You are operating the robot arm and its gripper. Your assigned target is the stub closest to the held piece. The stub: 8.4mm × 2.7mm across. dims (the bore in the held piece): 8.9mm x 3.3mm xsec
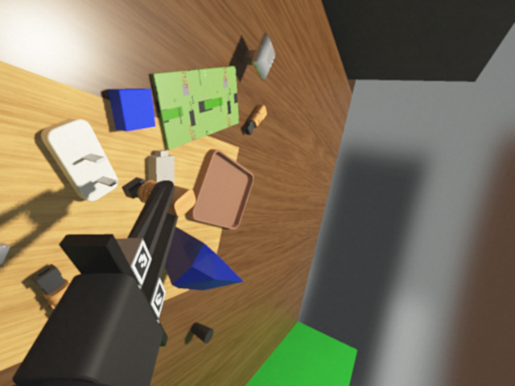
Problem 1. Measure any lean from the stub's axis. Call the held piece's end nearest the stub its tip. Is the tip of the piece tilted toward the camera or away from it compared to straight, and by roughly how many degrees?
Toward the camera, 2°
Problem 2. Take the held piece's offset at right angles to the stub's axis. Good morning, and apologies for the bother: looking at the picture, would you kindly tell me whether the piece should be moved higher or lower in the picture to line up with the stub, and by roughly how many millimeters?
Lower, by 2 mm
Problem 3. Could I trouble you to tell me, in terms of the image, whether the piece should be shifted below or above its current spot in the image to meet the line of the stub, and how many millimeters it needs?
Below, 2 mm
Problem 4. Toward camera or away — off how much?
2 mm away from the camera.
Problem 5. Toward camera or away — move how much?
2 mm toward the camera.
